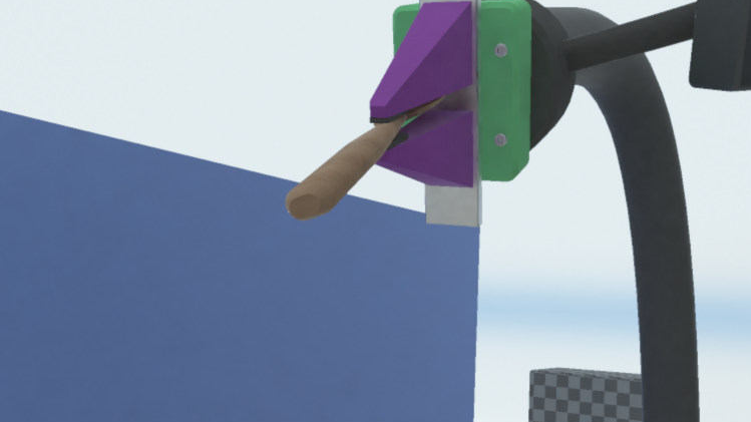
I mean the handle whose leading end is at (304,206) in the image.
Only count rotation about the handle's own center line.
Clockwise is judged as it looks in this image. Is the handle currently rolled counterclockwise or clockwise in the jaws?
counterclockwise

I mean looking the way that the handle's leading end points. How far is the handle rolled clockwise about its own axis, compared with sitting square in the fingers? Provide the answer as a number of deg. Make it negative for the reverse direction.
21

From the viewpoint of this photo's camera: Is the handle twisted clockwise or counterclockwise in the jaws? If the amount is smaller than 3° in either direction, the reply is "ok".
counterclockwise
